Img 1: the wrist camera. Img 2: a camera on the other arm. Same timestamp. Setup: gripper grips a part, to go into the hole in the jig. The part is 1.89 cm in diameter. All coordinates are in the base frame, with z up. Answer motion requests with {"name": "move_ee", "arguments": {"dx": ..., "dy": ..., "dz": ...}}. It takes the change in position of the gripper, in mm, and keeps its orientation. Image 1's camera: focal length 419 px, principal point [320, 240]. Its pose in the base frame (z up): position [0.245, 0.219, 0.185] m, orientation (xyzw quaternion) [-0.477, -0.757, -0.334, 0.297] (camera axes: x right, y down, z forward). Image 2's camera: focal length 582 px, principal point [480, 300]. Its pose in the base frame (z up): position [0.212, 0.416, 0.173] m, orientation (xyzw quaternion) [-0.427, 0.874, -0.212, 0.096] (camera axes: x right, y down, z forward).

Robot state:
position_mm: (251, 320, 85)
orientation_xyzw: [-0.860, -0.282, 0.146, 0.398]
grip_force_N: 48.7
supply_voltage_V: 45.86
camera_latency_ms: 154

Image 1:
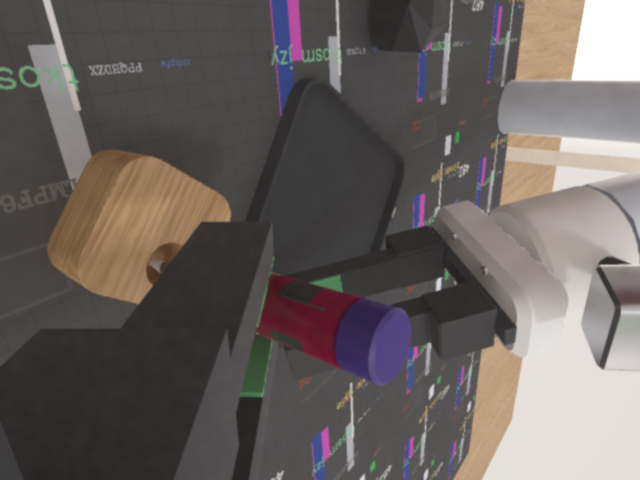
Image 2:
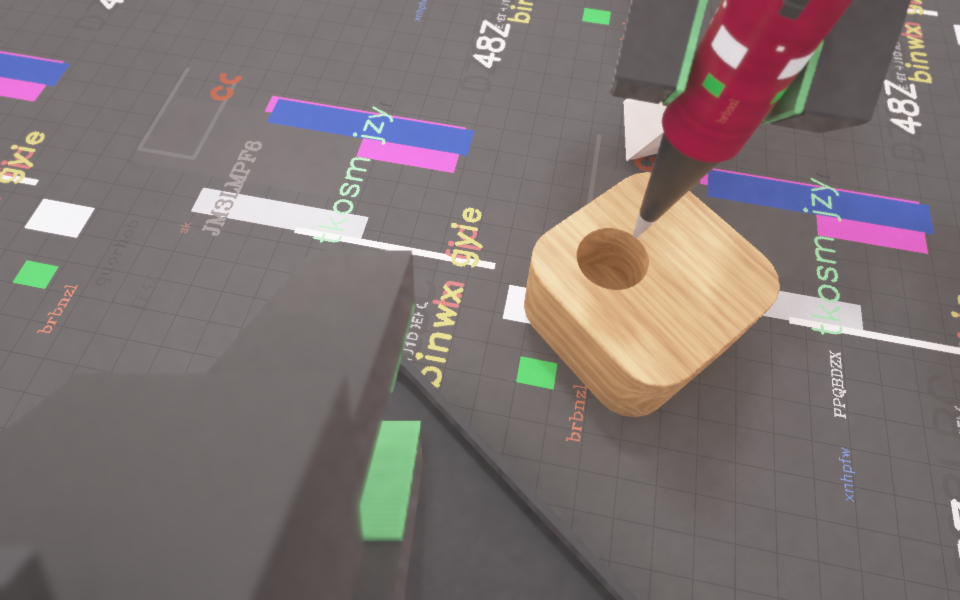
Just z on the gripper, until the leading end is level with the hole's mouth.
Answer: {"name": "move_ee", "arguments": {"dx": 0, "dy": 0, "dz": -2}}
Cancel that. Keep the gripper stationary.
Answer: {"name": "move_ee", "arguments": {"dx": 0, "dy": 0, "dz": 0}}
